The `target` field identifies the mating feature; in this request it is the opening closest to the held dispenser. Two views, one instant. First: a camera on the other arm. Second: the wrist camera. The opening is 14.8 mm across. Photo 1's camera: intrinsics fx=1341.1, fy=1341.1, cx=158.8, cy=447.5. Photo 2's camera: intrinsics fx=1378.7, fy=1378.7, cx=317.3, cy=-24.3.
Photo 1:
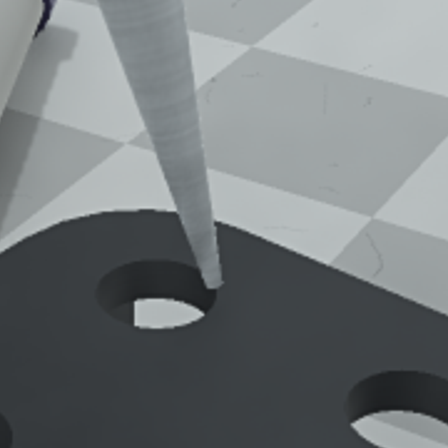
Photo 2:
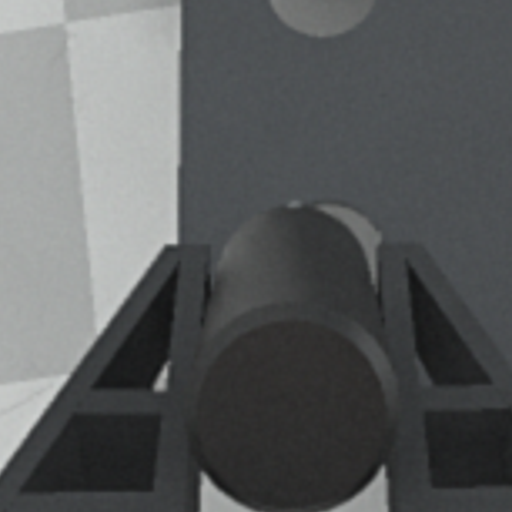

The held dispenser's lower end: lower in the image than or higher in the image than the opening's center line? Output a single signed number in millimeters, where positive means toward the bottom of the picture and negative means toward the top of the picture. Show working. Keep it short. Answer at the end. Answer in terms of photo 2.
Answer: Tip at (295, 210), opening at (326, 258)
Gap along the axis ≈ 1.7 mm
Pushed straight in, it lands at (295, 211)
Its miss has a component of 47.4 px toward the top of the picture
Scale that way ≈ 8.07 px/mm
Offset = 47.4 / 8.07 = 5.9 mm
Final answer: -5.9
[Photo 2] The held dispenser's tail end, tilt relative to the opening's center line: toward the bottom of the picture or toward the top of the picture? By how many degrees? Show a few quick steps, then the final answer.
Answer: Tip at (295, 210)
50 mm back along its center line: (293, 309)
If it were straight, that would be at (263, 143)
The difference has a component of 163.2 px toward the bottom of the picture
At about 11.3 px/mm, that's 163.2 / 11.3 = 14.4 mm
Its tail end leans asin(14.4 / 50) = 17° that way, so its tip points toward the top of the picture
Final answer: down, 17°
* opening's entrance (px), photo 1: (156, 292)
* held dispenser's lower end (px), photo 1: (214, 284)
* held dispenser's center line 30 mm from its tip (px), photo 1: (152, 42)
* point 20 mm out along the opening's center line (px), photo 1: (157, 144)
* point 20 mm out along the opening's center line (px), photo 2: (320, 243)
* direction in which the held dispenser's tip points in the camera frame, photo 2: [-0.01, -0.01, 1.00]
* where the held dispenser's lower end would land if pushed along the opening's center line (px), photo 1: (213, 296)
